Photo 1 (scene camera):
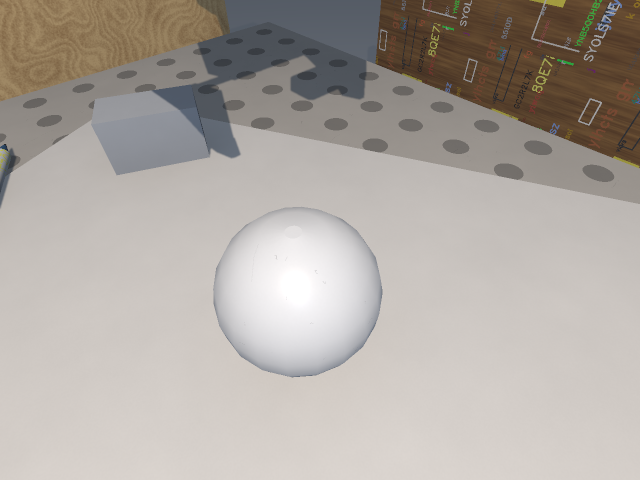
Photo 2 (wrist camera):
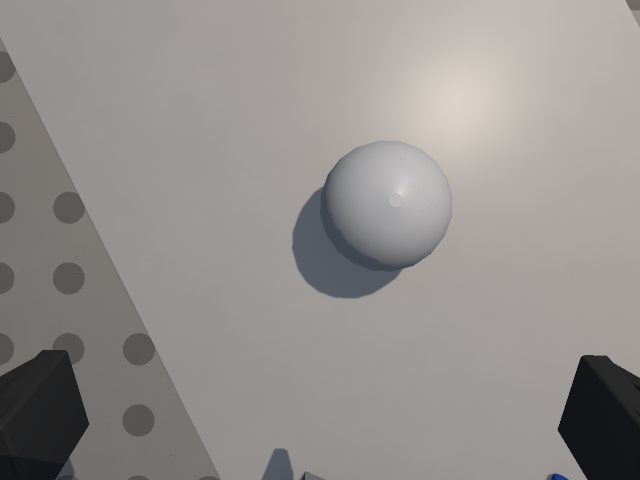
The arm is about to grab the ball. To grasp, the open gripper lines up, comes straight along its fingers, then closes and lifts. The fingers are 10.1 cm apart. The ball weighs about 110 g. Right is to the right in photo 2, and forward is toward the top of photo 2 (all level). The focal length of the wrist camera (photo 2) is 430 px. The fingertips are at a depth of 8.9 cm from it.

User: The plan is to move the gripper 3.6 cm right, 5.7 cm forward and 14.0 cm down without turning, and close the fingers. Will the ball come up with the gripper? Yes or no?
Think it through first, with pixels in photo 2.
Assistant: Open fingertips: (296, 193) and (486, 194)
Their height above the table: 4.2 cm
Way in: clear.
The fingers overlap it by 3.2 cm from their tips.
Width at the pads: 6.9 cm
Once gripped, the pads press on it about 10° from head-on.
Weight: about 110 g
Center of mass: (384, 206)
The pads can hold that.
Answer: Yes

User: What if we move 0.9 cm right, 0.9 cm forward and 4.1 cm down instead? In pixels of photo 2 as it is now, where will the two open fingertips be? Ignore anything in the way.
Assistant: (185, 314) and (519, 317)

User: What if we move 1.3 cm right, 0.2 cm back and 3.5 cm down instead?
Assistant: (193, 353) and (544, 357)
